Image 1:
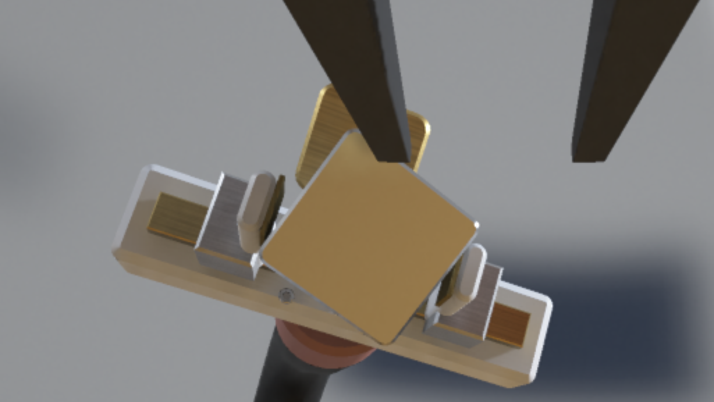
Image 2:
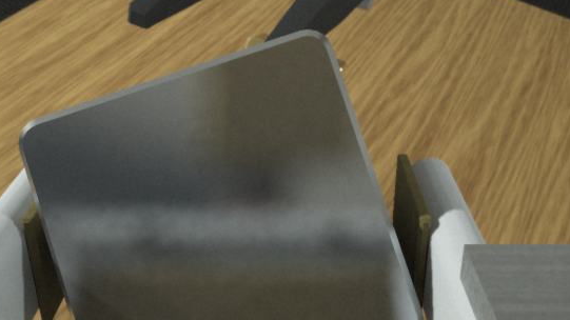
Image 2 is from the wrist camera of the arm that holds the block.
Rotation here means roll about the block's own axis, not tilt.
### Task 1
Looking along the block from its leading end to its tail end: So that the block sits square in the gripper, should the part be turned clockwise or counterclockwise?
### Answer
counterclockwise

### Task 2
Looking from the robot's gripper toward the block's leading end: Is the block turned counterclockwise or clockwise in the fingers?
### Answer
counterclockwise

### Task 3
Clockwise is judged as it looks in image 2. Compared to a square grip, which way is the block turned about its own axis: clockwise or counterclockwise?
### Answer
counterclockwise

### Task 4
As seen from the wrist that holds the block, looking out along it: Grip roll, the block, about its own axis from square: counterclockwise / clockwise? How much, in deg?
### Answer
counterclockwise, 18.5°
